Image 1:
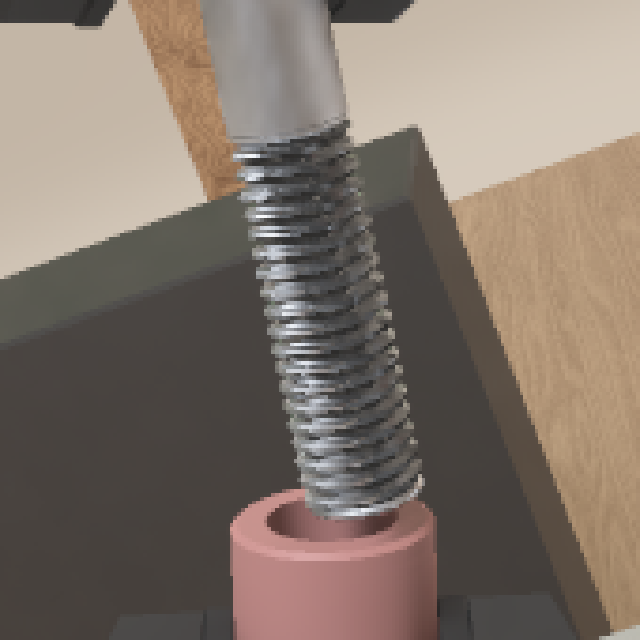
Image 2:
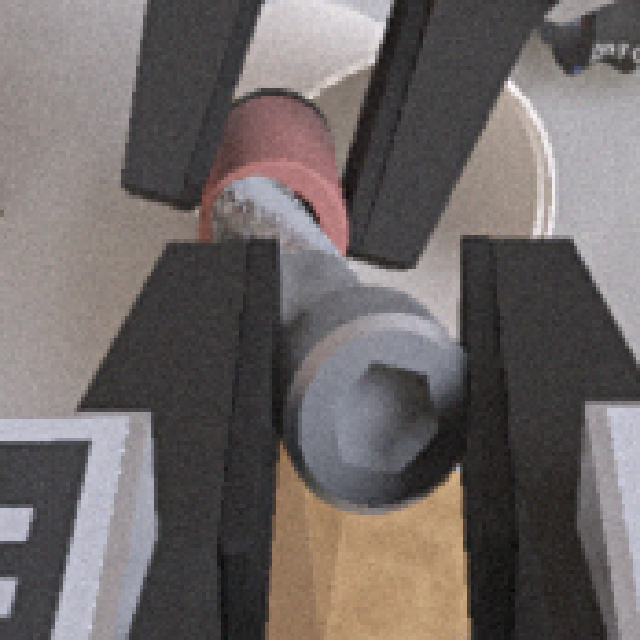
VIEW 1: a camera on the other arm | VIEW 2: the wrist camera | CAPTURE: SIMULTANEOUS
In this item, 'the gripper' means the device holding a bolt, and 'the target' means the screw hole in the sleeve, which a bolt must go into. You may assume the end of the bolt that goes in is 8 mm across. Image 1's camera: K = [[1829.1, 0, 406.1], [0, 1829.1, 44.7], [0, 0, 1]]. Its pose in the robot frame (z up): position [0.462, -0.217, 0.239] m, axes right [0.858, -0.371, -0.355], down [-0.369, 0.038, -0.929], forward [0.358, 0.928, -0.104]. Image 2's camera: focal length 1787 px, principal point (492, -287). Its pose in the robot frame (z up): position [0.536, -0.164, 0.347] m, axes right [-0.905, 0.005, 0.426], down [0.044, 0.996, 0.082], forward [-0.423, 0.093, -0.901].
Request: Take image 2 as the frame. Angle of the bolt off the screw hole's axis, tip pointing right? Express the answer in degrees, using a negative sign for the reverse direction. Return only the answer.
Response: -10

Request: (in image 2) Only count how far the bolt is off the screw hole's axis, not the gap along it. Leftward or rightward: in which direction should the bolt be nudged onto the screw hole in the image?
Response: Rightward

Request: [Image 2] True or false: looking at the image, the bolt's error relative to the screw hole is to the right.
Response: False

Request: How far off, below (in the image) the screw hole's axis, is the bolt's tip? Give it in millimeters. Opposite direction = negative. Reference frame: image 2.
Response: -2

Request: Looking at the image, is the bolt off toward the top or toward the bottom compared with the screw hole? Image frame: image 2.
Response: It's off toward the top of the image.
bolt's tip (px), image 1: (365, 495)
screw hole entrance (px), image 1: (332, 517)
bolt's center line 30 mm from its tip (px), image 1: (272, 46)
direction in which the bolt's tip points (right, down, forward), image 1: [0.19, 0.97, 0.15]
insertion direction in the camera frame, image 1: [0.03, 0.99, 0.09]
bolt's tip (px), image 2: (254, 218)
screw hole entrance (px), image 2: (272, 236)
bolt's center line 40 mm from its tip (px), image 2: (353, 369)
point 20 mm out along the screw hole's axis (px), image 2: (273, 305)
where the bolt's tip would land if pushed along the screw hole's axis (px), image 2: (254, 212)
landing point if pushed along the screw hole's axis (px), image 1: (366, 523)
